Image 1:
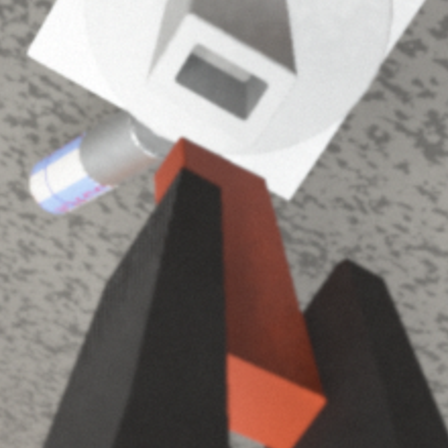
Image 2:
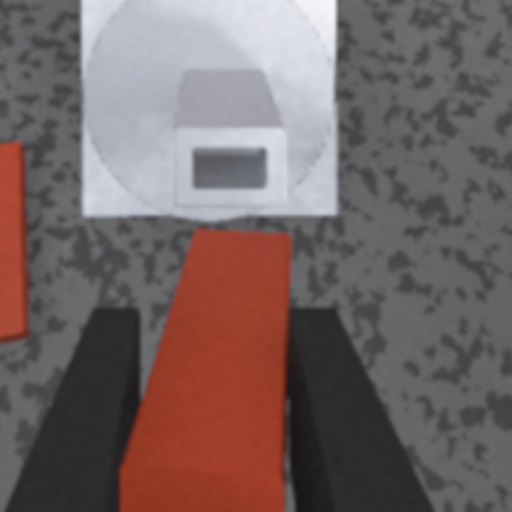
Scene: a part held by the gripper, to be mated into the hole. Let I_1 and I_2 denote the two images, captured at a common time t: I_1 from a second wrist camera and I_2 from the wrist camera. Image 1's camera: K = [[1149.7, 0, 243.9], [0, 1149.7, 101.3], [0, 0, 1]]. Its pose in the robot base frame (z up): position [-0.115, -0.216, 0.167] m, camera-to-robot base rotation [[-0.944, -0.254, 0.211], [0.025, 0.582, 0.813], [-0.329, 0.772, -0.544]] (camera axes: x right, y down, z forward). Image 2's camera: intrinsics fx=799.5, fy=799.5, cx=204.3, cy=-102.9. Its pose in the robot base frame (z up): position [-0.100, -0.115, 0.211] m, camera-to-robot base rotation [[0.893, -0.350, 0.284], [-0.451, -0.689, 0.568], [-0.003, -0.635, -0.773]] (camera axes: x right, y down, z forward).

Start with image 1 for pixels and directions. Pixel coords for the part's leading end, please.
[210, 178]
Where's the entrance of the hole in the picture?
[221, 82]
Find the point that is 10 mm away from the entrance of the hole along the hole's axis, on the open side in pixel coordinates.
[220, 103]
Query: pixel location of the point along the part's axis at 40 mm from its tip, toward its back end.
[241, 363]
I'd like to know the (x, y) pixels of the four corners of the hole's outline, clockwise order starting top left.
[196, 41], [270, 84], [245, 122], [171, 81]
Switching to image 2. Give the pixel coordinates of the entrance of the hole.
[229, 168]
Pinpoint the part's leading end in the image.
[241, 257]
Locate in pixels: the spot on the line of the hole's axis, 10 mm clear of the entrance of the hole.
[231, 187]
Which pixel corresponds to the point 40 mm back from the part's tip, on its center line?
[209, 463]
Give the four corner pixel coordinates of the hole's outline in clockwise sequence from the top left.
[192, 147], [267, 146], [267, 189], [192, 189]
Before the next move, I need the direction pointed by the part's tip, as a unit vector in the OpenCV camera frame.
[0.12, 0.00, 0.99]
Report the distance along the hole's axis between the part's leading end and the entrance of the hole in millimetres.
38 mm
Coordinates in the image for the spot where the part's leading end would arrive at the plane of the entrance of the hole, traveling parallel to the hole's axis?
[232, 165]
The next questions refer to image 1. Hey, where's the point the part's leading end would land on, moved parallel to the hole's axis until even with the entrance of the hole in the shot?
[217, 84]
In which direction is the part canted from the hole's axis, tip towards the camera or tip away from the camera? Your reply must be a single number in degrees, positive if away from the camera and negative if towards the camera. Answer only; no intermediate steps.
-3
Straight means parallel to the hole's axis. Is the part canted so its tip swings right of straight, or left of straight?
Left
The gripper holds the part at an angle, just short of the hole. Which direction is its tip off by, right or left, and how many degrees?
Left, 6 degrees
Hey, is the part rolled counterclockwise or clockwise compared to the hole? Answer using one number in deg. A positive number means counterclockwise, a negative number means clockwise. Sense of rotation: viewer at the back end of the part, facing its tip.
0
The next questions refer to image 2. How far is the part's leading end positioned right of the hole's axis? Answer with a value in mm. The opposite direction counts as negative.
+1
